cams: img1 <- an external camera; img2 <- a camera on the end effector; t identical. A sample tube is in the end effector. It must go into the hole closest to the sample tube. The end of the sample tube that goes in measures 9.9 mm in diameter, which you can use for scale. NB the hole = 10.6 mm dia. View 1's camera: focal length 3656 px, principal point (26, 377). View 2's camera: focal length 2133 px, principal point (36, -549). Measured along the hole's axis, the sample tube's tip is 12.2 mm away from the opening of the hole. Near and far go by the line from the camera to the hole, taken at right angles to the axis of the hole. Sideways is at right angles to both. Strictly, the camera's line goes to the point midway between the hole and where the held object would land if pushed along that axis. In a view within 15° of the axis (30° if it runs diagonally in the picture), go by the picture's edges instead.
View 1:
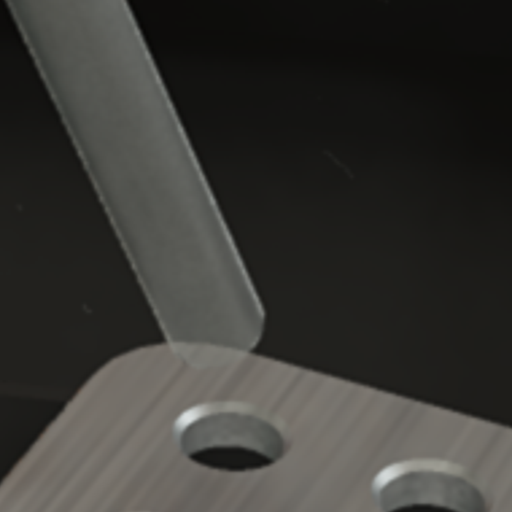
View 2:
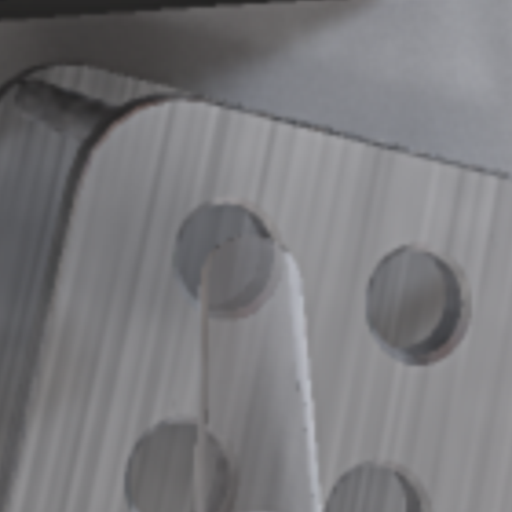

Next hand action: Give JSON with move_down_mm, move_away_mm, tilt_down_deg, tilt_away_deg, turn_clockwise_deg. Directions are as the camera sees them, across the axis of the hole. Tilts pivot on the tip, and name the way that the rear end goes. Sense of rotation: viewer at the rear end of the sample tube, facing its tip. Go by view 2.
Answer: {"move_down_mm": -1.0, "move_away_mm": 1.6, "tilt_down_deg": -21, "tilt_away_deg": 11, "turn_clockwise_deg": 0}
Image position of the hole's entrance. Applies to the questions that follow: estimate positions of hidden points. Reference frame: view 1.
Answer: (232, 435)
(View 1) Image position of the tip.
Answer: (219, 335)
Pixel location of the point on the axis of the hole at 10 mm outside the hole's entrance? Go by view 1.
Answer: (237, 354)
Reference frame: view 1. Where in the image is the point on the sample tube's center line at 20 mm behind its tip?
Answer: (156, 196)
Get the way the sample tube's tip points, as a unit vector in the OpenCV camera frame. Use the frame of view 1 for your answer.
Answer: [0.34, 0.66, 0.67]
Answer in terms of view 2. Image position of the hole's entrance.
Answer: (228, 258)
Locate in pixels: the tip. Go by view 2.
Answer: (250, 280)
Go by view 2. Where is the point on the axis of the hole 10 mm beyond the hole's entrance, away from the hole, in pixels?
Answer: (261, 274)
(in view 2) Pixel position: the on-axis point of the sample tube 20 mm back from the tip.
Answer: (253, 376)
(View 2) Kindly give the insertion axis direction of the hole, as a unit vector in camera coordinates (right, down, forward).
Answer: [-0.24, 0.20, 0.95]
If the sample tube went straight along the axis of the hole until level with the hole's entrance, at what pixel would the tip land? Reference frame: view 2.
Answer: (211, 260)
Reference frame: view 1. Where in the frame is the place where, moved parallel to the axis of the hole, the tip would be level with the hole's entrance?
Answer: (213, 434)
